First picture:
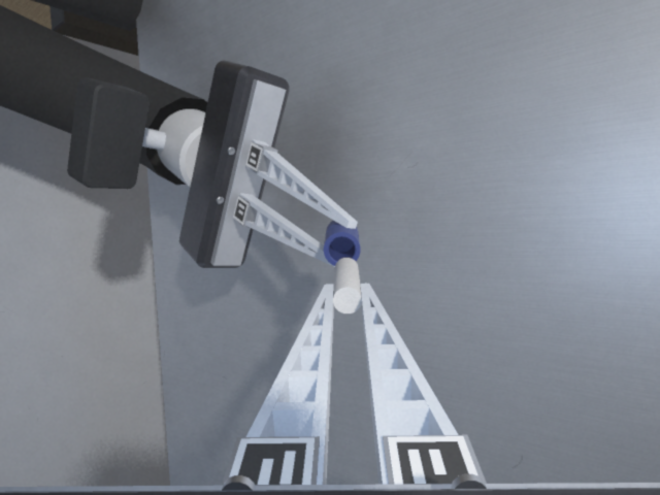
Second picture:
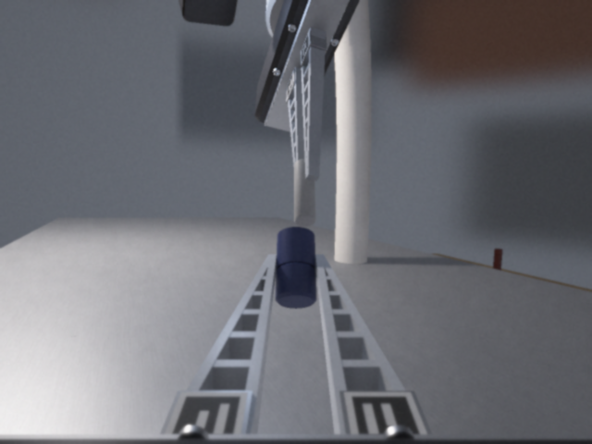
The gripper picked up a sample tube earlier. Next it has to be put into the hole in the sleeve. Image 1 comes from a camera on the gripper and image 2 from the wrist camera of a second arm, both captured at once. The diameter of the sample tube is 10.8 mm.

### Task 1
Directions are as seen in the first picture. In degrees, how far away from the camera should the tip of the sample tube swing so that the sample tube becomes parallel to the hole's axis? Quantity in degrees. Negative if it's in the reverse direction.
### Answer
0.0
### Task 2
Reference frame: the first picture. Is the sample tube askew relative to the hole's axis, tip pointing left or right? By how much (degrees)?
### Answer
0.0°
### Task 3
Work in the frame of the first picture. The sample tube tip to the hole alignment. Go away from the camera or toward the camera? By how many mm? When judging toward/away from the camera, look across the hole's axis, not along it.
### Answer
Toward, 5.3 mm
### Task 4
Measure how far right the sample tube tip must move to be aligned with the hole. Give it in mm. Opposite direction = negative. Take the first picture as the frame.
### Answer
-2.0
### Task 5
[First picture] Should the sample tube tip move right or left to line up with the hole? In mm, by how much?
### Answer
Left, 2.0 mm
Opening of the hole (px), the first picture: [341, 250]
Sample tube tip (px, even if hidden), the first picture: [346, 268]
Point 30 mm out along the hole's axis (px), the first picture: [341, 271]
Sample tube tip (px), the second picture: [305, 221]
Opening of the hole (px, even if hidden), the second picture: [295, 236]
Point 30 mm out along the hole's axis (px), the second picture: [295, 186]
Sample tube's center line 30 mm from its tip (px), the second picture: [304, 174]
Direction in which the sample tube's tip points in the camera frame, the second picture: [0.00, 0.84, -0.54]
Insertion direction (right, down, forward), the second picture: [0.00, 0.84, -0.54]
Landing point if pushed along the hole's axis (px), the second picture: [305, 240]
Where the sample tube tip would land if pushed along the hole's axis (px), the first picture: [346, 260]
